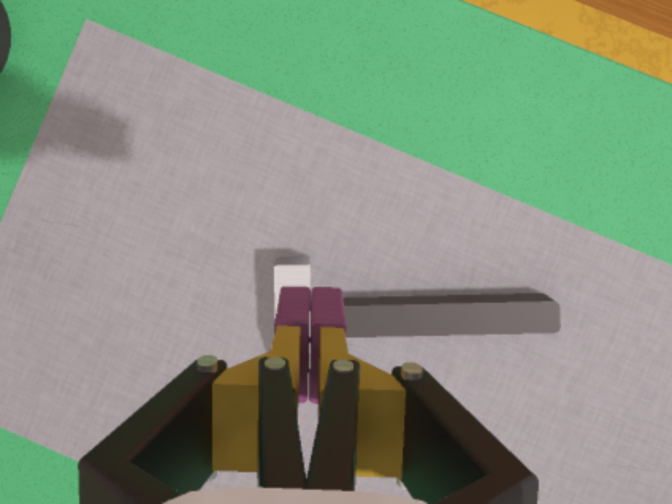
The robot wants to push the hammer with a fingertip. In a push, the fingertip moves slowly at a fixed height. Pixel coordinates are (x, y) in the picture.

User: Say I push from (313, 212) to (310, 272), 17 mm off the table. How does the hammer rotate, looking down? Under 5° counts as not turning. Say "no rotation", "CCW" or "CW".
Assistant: no rotation

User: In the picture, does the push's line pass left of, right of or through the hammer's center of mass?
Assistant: Through it
